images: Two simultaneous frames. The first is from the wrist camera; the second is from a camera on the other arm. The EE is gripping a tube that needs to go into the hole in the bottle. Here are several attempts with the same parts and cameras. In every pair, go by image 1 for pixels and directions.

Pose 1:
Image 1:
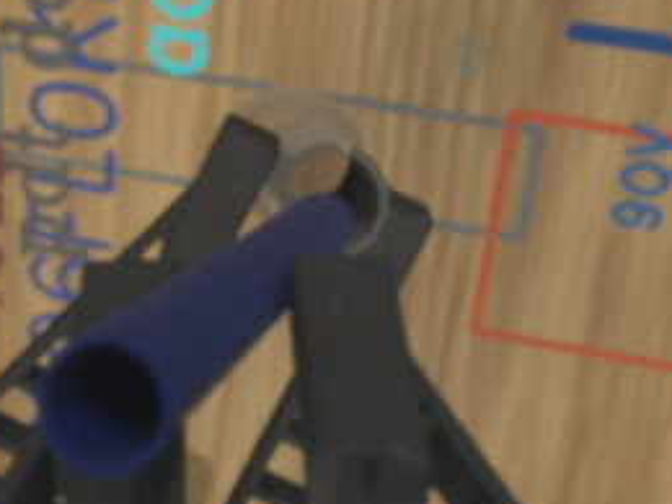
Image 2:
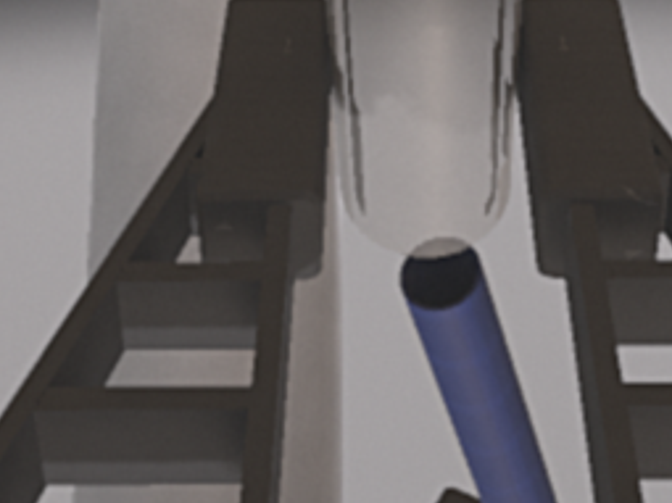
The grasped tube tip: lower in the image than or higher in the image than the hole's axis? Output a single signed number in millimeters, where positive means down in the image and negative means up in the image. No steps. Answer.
1.5

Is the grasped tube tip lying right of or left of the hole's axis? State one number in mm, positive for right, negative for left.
-2.2

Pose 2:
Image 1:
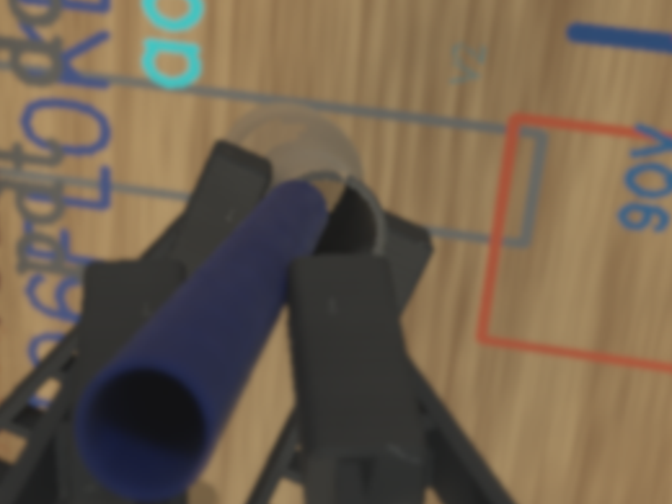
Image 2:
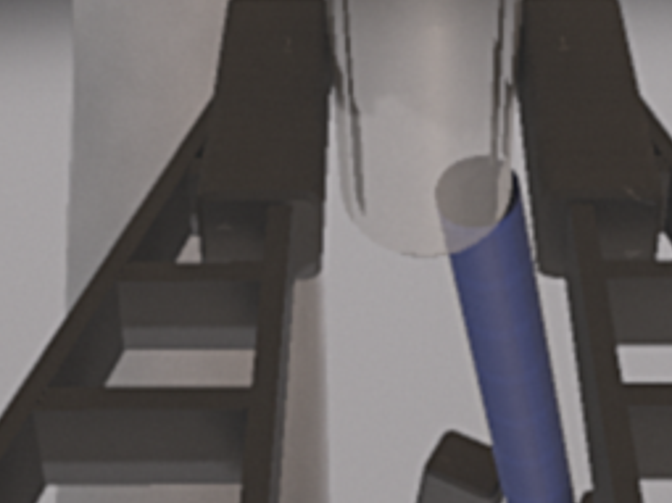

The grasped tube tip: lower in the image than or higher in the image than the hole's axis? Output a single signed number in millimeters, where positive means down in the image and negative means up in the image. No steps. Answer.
-2.8

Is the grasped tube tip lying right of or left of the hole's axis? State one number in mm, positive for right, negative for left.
-4.1

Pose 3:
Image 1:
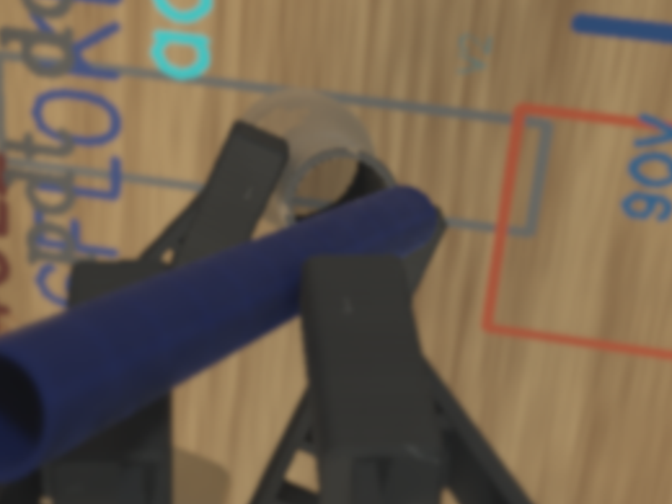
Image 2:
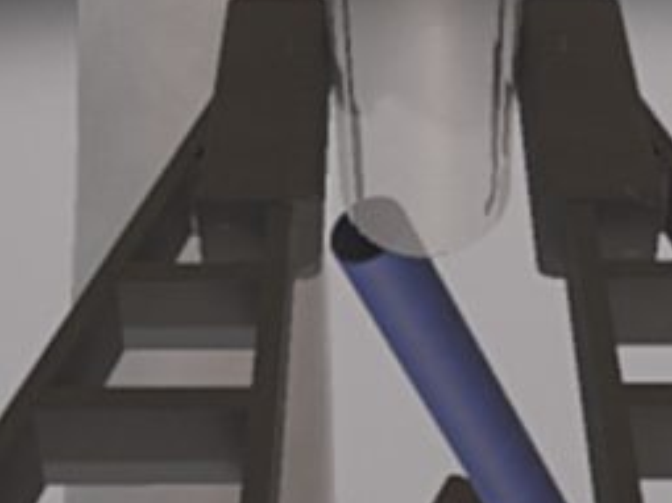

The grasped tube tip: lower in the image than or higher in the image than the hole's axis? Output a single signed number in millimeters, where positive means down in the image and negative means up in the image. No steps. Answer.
-0.1

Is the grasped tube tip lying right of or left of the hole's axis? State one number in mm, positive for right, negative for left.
6.2
